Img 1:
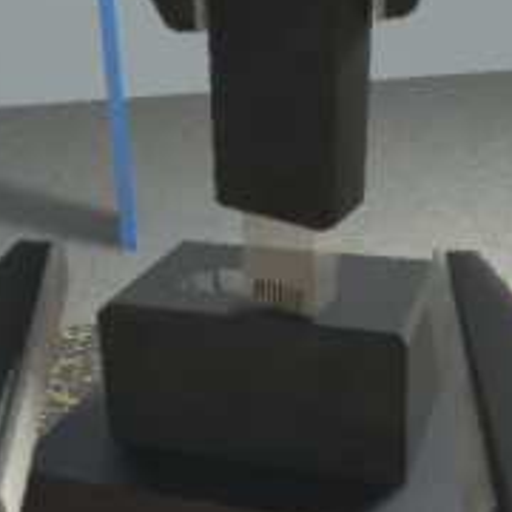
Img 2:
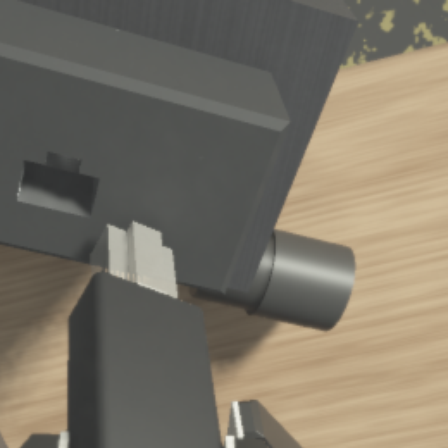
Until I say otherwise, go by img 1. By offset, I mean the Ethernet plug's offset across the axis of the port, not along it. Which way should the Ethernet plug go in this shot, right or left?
It should go left.
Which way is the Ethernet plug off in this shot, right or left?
It's off to the right.
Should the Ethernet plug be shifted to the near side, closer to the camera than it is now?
No
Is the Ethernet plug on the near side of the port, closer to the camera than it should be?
Yes
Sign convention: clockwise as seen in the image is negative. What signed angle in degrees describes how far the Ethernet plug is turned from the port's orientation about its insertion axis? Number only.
-13
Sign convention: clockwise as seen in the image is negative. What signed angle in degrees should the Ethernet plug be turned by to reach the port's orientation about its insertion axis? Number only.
13
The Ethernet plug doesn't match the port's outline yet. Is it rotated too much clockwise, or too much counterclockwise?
It's rotated too much clockwise.
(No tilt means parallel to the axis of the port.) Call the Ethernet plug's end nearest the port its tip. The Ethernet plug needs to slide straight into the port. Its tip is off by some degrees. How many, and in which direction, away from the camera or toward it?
9 degrees, away from the camera.
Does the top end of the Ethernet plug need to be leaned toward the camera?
No
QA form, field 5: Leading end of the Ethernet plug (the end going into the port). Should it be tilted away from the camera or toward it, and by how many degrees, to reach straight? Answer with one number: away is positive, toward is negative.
-9°
